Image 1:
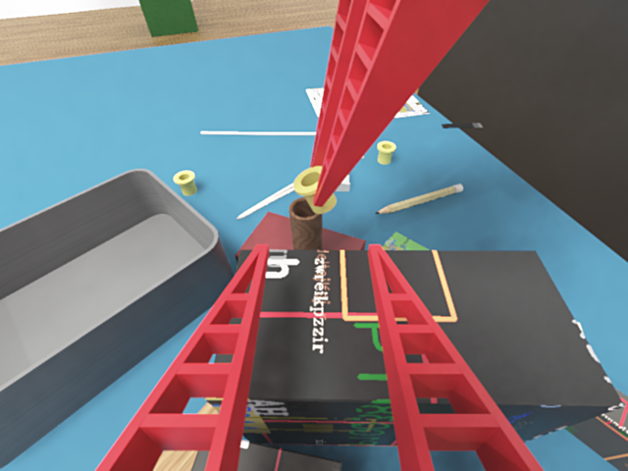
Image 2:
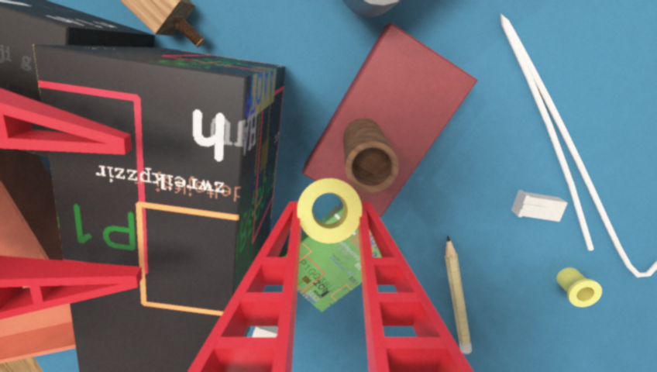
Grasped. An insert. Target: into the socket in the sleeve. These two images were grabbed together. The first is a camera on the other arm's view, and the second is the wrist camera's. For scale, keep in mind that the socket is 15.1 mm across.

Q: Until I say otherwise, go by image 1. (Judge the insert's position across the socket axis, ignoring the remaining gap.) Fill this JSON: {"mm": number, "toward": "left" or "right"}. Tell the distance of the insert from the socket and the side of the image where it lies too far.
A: {"mm": 11, "toward": "right"}

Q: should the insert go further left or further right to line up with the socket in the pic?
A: further left

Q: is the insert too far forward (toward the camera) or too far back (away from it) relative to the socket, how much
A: too far forward, 15 mm

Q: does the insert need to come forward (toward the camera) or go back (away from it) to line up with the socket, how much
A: back, 15 mm

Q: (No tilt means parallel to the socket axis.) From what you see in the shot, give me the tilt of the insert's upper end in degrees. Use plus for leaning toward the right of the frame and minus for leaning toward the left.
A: -22°
